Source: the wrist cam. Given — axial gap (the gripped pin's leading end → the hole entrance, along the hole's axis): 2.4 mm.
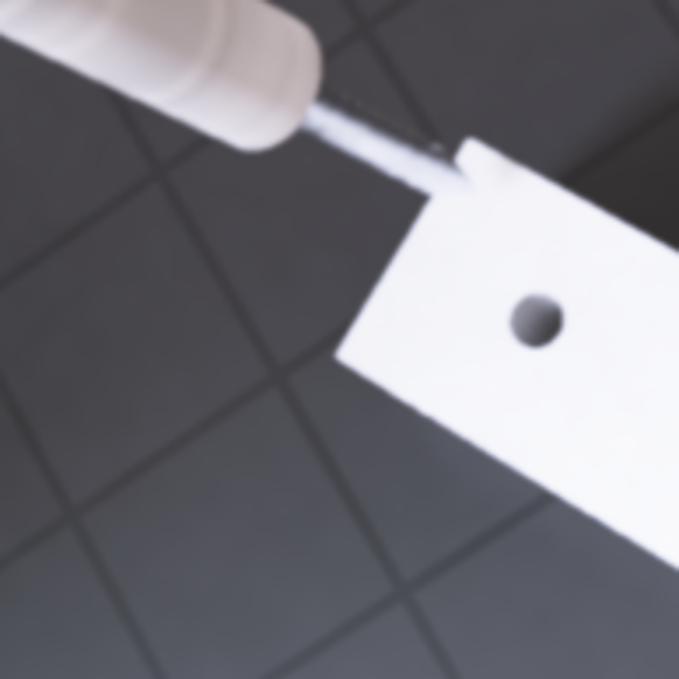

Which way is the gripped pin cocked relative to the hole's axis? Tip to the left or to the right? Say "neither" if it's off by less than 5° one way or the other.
right
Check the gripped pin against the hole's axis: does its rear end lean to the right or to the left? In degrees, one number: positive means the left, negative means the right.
18
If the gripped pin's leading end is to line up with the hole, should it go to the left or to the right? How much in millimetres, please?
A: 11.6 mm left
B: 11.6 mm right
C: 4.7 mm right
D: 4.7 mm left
C
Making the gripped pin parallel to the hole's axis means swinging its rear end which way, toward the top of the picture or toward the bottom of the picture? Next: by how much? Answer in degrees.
down, 3°
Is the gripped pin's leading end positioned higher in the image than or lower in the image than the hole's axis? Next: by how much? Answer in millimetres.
higher, 10.9 mm
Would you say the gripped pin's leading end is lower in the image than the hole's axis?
no
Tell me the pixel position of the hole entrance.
[536, 320]
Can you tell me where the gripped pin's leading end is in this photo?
[474, 190]
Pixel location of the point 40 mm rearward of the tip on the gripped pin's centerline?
[165, 30]
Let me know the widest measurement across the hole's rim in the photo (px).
60 px
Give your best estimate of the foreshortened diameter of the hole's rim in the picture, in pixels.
56 px
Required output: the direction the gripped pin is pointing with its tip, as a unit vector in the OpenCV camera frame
[0.58, 0.18, 0.80]
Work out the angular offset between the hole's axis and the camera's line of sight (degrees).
19°
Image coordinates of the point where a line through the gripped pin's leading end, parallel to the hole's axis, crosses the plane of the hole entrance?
[481, 198]
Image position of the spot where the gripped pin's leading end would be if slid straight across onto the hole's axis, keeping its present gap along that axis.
[529, 314]
